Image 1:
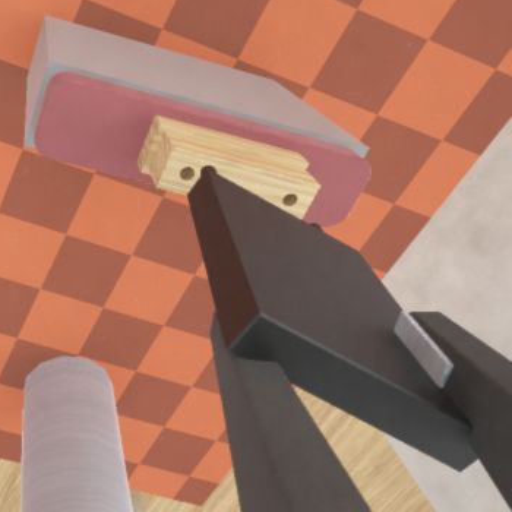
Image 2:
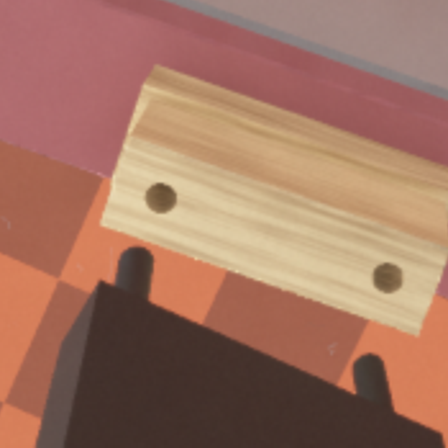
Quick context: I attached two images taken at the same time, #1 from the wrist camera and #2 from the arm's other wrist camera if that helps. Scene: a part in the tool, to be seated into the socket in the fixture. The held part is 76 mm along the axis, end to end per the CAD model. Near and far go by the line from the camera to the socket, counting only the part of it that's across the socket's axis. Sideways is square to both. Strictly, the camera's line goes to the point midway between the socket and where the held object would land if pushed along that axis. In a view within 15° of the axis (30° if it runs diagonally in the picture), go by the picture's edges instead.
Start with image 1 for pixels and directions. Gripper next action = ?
Tilt the part's tail end 5° to the right and 8° further from the camera, pivoting on its tip. Roll it 12° anticlockwise, as seen from its tail end. Move the part 2.7 mm to the left and 1.6 mm further from the camera. Then push it straight in.
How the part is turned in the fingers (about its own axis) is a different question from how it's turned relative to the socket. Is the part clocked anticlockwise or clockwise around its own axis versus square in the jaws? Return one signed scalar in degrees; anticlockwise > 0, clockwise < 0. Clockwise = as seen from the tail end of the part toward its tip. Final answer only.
-27
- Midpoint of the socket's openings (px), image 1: (239, 187)
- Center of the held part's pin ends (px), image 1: (260, 200)
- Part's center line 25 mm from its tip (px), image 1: (282, 242)
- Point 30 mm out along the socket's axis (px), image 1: (276, 237)
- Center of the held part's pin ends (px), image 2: (255, 313)
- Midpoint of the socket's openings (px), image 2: (274, 238)
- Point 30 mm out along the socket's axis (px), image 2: (248, 374)
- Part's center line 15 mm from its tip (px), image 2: (258, 396)
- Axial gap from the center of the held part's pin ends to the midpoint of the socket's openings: 14.2 mm
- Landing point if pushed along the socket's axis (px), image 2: (266, 255)
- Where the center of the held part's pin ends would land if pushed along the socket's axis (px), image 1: (243, 179)
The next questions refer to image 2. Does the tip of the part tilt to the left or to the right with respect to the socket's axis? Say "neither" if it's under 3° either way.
Left
